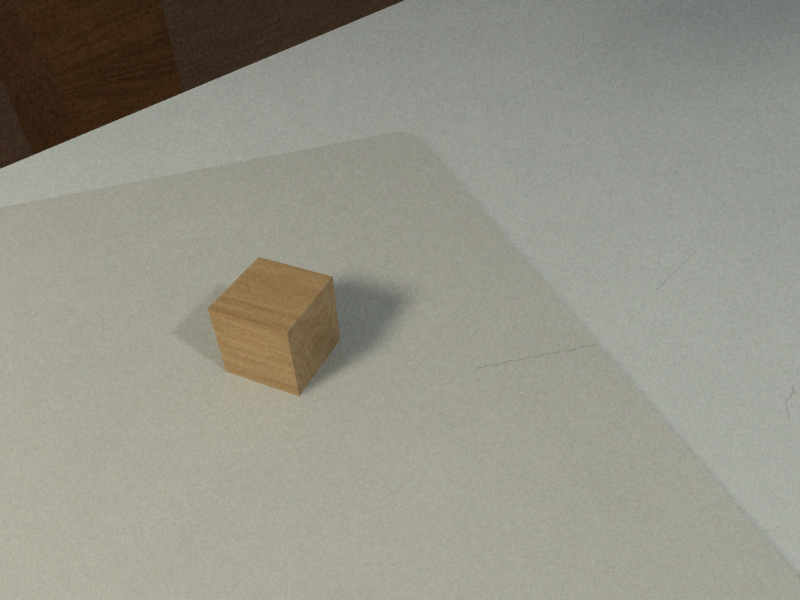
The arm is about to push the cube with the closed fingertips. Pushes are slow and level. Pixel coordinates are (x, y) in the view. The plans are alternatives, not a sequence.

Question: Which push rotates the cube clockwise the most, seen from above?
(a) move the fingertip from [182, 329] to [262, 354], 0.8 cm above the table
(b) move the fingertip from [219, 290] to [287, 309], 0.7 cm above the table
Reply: (b)

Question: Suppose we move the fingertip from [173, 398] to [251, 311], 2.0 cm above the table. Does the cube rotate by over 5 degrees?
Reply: Yes

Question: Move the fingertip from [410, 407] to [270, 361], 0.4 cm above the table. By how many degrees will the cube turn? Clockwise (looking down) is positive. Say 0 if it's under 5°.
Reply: 31

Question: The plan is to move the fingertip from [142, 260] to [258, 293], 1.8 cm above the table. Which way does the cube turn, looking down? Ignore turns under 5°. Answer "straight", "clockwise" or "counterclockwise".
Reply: clockwise

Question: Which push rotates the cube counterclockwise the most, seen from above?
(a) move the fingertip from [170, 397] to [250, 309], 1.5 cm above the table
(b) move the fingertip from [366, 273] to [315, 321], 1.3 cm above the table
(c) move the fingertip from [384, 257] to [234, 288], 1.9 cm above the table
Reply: (c)
